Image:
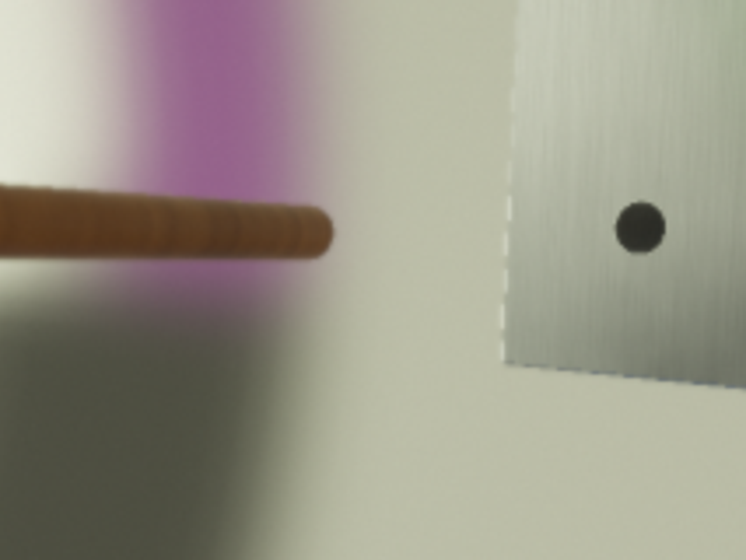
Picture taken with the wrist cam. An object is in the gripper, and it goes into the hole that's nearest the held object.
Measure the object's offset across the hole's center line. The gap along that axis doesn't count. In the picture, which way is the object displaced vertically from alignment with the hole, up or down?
Down
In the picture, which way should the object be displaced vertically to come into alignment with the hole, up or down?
Up
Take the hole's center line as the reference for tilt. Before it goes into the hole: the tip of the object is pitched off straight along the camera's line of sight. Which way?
Away from the lens
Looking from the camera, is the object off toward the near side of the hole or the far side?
Far side
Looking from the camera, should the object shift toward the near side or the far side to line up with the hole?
Near side
